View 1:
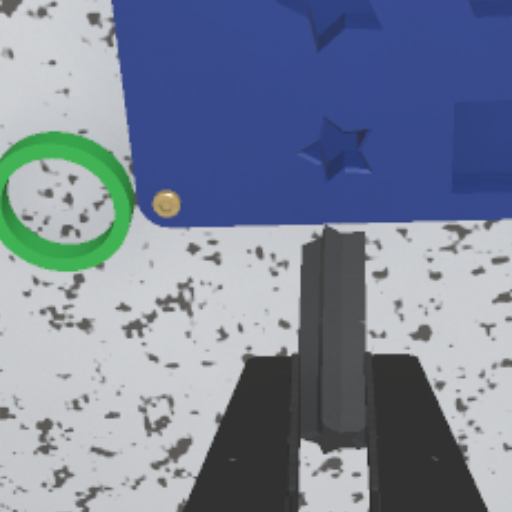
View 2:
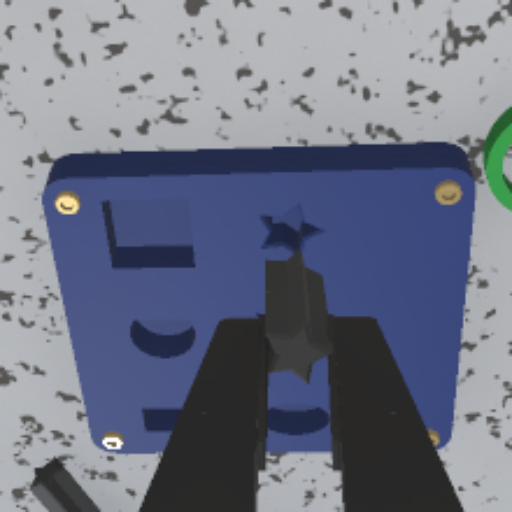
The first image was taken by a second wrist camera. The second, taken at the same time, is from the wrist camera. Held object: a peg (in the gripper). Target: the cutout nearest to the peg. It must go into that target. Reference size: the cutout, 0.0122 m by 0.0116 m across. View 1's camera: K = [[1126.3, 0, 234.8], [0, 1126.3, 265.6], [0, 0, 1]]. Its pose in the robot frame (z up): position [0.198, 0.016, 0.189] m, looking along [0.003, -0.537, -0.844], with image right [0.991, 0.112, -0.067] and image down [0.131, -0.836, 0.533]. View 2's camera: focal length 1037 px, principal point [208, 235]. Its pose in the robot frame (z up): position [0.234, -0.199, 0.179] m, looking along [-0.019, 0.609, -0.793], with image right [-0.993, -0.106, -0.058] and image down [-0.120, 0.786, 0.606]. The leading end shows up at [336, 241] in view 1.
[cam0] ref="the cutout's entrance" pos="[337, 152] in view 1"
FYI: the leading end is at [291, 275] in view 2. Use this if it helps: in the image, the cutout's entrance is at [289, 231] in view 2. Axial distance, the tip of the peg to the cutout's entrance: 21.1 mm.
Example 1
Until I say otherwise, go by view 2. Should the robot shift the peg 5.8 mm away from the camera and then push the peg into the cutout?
Not yet. Swing the peg's tail end 20° away from the camera, pivoting on its leading end. Then make that move, and guide it straight in.
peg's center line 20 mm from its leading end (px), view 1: [335, 343]
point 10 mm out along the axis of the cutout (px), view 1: [338, 178]
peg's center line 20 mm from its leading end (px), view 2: [293, 314]
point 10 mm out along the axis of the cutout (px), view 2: [289, 262]
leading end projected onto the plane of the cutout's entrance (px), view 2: [290, 208]
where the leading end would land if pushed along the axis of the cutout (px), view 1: [335, 181]

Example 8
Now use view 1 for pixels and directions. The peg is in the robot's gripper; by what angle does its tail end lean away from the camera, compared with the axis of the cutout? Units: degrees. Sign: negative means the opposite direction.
20

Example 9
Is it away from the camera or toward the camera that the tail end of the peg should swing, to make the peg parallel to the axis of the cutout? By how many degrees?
20° toward
